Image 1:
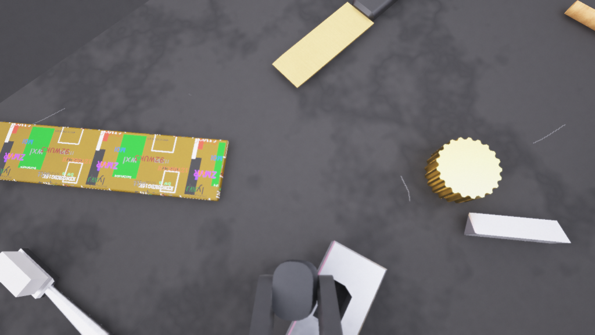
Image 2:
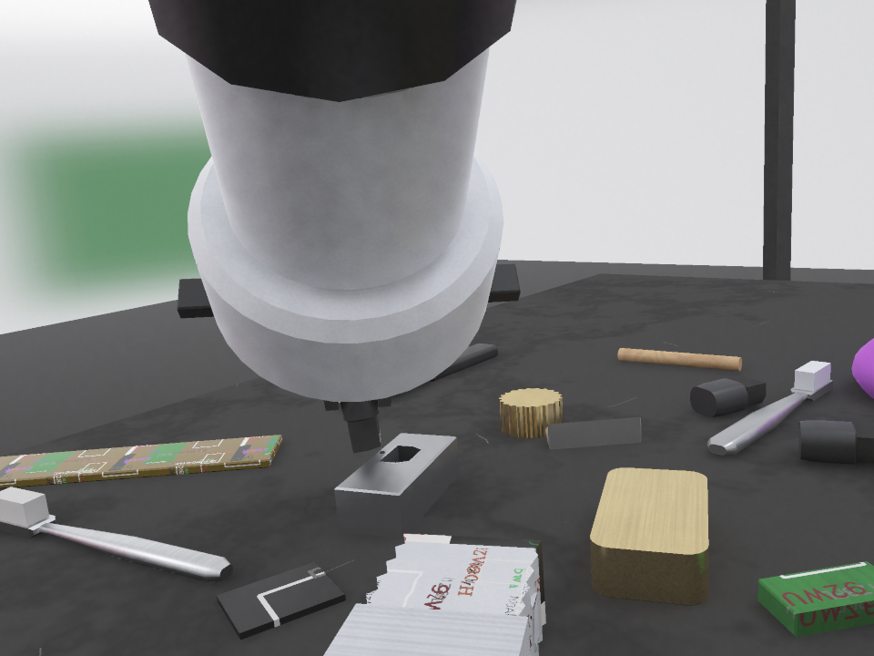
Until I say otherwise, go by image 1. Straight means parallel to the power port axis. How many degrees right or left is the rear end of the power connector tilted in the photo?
5° left.
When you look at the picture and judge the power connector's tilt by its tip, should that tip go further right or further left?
The tip should go further left.
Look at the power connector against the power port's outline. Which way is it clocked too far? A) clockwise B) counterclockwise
B
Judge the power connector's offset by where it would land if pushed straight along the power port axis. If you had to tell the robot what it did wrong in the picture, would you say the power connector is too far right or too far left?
I'd say it's too far left.
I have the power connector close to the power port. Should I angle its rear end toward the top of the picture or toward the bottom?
Bottom
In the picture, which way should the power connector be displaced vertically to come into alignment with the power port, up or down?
Down
